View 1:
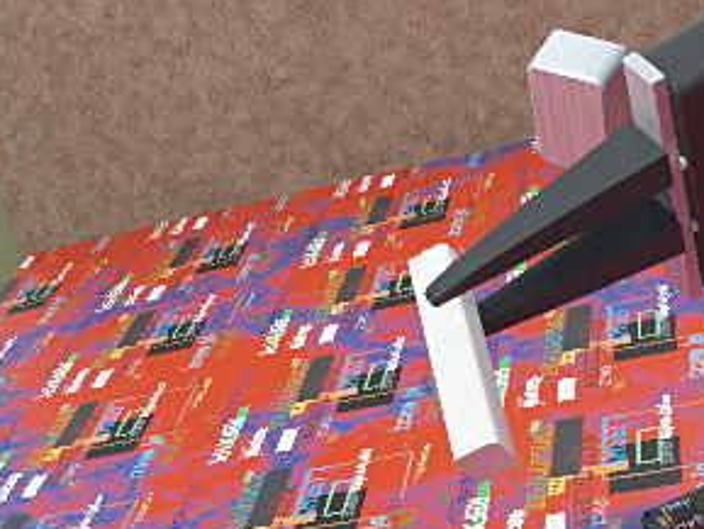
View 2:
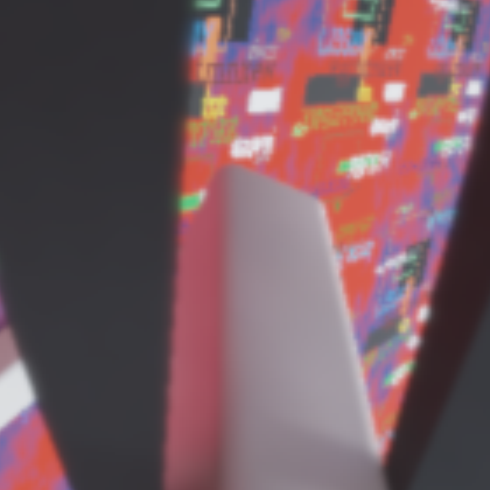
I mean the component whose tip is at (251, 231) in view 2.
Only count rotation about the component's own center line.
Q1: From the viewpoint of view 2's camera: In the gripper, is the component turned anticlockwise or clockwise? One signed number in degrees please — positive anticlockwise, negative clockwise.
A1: -20

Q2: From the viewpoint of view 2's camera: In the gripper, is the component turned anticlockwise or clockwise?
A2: Clockwise

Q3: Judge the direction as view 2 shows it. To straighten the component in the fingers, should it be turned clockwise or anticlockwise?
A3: Anticlockwise

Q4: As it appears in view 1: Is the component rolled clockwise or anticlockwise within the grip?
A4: Anticlockwise
